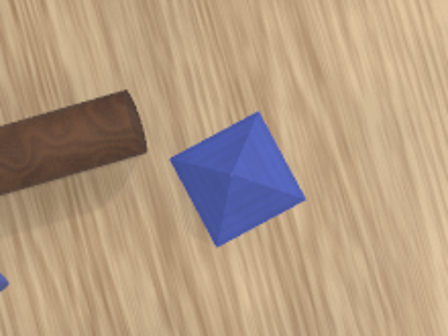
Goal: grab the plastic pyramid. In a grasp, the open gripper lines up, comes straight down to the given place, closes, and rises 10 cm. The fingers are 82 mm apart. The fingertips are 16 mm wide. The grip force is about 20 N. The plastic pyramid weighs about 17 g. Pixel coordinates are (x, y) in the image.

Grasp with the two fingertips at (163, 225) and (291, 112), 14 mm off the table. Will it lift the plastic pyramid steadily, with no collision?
No
